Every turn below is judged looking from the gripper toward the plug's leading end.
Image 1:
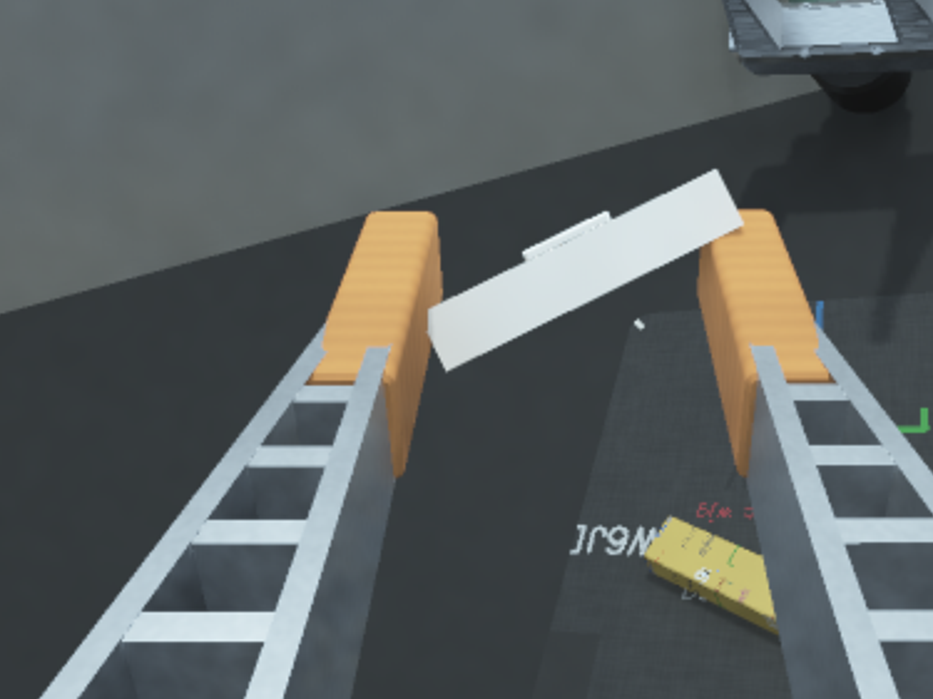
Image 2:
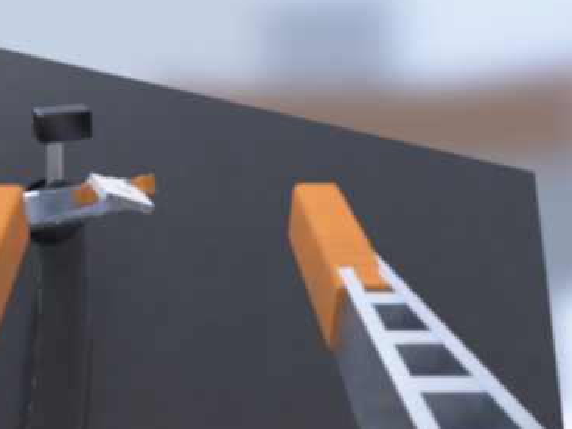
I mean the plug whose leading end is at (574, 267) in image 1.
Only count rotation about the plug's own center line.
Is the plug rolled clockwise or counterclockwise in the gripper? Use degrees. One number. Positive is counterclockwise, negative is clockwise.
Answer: 25.8
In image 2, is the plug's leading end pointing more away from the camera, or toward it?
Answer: Toward
